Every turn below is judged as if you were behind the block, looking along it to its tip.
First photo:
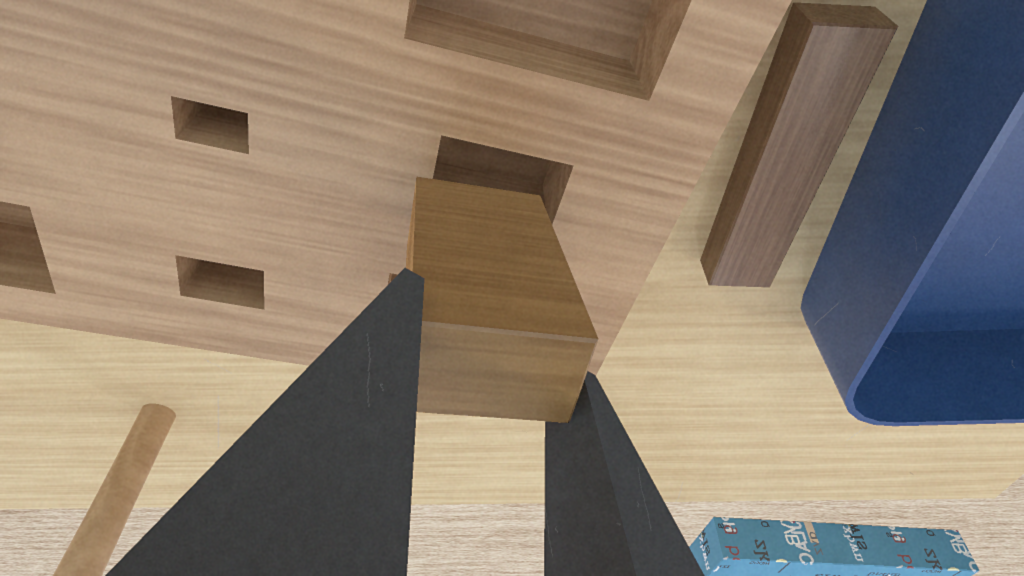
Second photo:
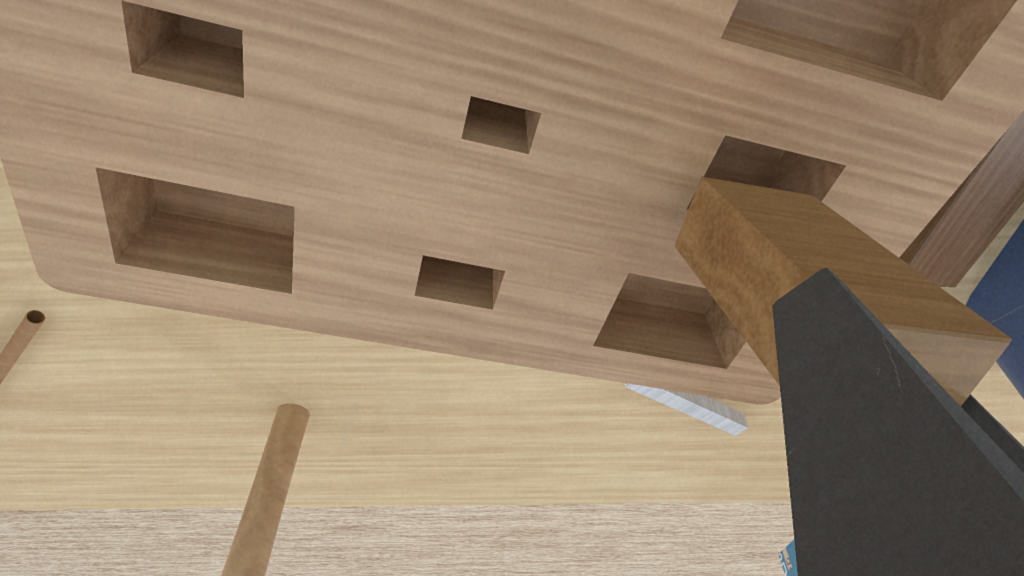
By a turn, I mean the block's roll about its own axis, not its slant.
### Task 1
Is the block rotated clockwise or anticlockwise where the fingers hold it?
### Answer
Anticlockwise
